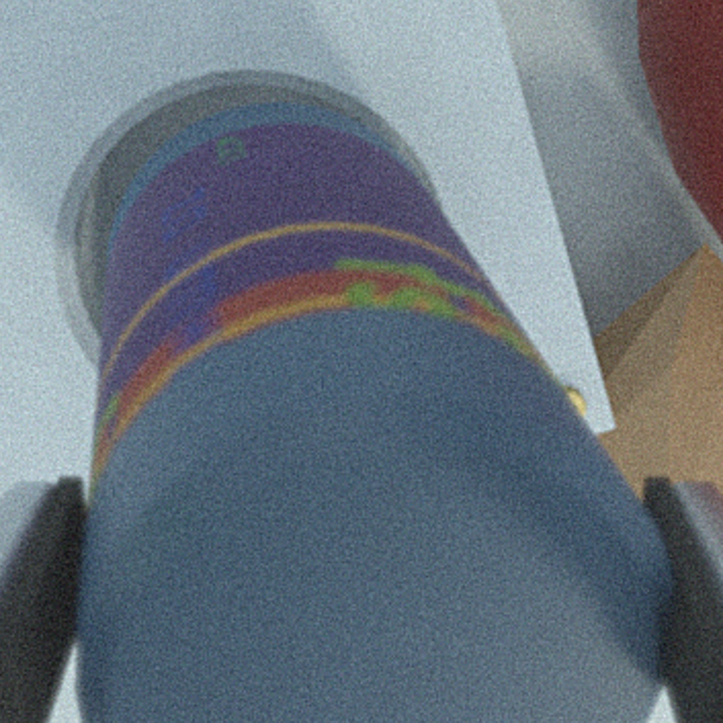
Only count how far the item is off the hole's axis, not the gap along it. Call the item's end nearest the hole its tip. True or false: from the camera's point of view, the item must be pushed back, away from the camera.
True

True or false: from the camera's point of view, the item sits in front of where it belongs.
True

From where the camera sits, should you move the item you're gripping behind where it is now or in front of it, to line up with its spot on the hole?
Behind

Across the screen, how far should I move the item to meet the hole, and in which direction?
2 mm to the left

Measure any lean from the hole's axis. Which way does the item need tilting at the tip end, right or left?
Right

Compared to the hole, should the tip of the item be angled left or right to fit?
Right.
